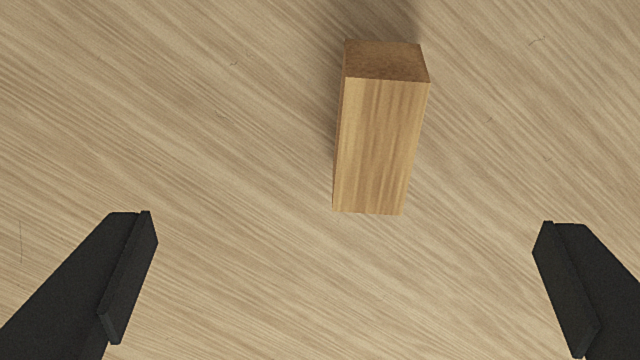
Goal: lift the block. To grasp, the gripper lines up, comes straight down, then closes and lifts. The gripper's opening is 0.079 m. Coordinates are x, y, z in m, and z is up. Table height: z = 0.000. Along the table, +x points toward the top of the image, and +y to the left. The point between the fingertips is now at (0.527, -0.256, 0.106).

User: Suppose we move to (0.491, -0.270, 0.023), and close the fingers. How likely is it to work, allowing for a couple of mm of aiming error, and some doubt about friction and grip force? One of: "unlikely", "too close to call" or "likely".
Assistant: likely

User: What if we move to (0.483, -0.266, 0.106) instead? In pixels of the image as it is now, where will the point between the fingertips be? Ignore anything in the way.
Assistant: (378, 352)

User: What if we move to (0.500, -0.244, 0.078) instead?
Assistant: (296, 226)
